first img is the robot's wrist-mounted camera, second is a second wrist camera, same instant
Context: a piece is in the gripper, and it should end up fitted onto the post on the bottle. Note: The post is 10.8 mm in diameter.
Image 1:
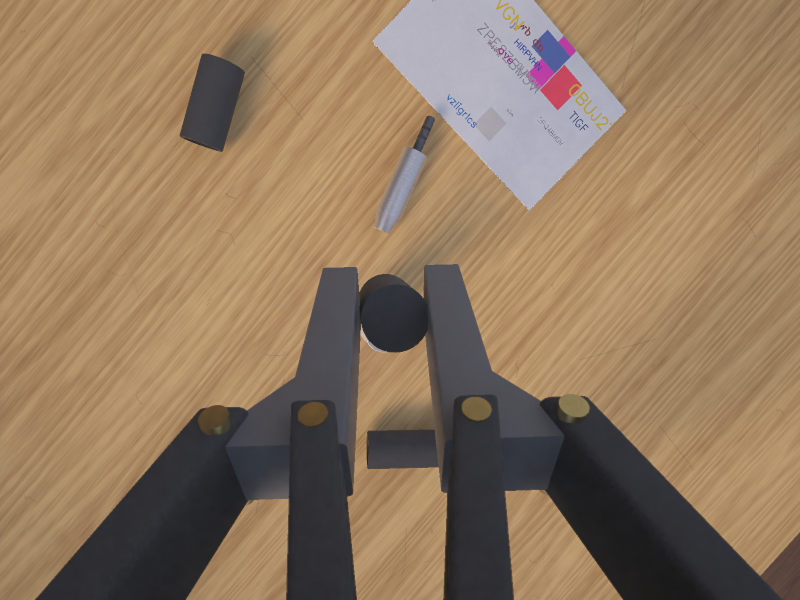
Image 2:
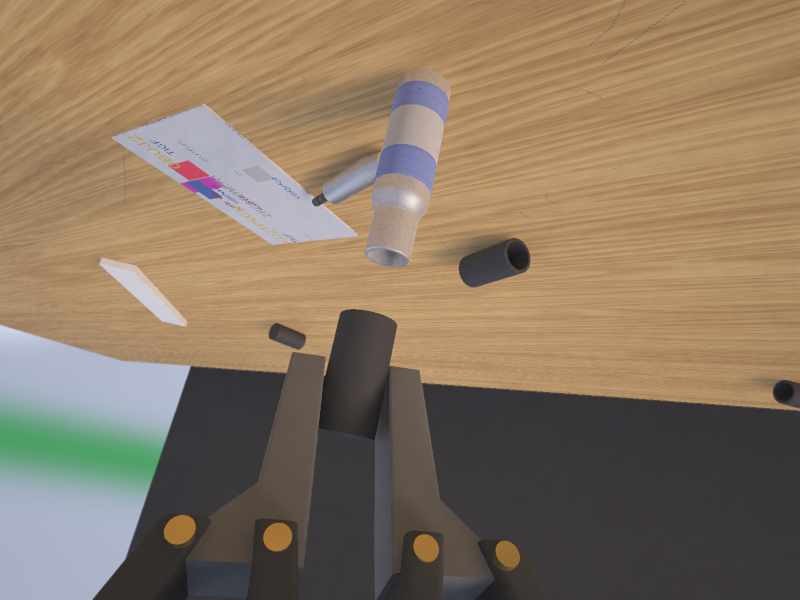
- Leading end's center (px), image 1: [385, 301]
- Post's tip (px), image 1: [384, 334]
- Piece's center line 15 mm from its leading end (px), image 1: [390, 309]
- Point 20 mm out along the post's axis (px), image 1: [390, 350]
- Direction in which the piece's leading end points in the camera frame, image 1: [-0.11, -0.13, 0.99]
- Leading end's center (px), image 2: [368, 319]
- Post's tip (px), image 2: [386, 258]
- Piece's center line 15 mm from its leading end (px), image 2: [355, 378]
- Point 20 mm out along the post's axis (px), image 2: [368, 339]
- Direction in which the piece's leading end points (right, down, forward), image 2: [0.18, -0.93, 0.32]
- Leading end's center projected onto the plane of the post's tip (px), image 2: [378, 274]
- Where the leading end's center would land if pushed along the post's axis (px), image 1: [381, 295]
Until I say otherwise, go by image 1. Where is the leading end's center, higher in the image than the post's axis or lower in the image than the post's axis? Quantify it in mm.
12 mm higher
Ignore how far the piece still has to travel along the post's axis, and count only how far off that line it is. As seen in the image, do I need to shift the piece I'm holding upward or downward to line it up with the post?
downward
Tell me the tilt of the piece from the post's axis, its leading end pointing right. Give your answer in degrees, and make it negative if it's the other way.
0
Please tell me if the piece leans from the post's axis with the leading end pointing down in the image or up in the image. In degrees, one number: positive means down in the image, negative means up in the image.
0
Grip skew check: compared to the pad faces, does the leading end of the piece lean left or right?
Left
